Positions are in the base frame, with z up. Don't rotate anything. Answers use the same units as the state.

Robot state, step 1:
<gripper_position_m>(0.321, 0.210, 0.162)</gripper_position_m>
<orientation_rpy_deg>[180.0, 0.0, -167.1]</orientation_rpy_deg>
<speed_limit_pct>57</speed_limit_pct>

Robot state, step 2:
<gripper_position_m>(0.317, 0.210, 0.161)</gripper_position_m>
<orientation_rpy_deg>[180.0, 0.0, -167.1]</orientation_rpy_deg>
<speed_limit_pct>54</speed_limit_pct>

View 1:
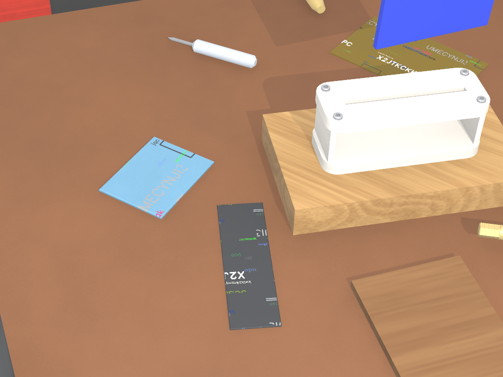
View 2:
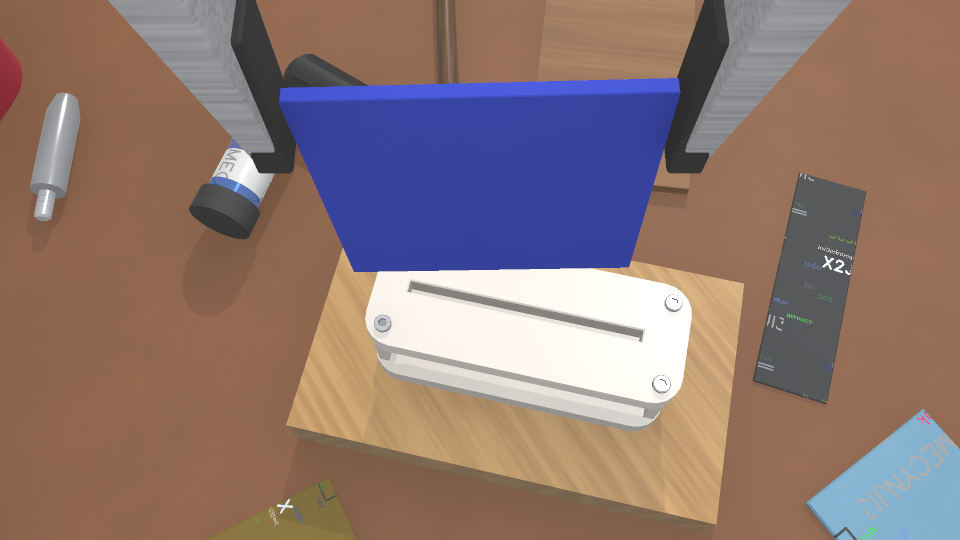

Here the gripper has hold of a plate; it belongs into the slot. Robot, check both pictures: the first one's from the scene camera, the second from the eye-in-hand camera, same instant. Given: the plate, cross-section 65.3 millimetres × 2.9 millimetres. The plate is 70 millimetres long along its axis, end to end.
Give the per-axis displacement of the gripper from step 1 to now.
(-0.004, 0.000, -0.001)
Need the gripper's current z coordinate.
0.161 m
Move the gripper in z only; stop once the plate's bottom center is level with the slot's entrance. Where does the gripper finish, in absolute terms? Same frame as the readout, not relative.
(0.317, 0.210, 0.127)
